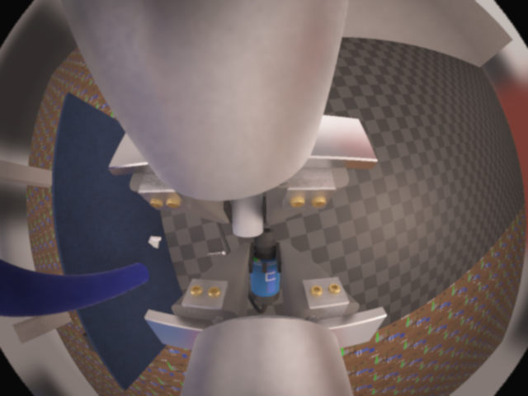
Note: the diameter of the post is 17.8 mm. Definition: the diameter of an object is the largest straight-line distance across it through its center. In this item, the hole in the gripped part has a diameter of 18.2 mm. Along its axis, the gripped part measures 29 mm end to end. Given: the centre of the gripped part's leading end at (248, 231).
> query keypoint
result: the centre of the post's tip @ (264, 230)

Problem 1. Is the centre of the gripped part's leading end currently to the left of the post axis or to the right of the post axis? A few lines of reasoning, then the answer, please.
Leading end at (248, 231), post at (264, 230)
Gap along the axis ≈ 0.6 mm
Pushed straight on, it lands at (248, 232)
Its miss has a component of 16.5 px to the left
Scale that way ≈ 1.37 px/mm
Offset = 16.5 / 1.37 = 12.0 mm
Answer: Left
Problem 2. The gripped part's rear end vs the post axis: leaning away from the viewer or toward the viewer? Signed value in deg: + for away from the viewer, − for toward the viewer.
-2
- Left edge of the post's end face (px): (255, 230)
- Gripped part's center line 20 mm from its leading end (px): (246, 204)
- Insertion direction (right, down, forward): [0.01, 0.99, 0.17]
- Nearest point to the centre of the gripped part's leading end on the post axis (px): (264, 229)
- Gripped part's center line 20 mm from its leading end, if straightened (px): (247, 204)
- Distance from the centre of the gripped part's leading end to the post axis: 12.6 mm
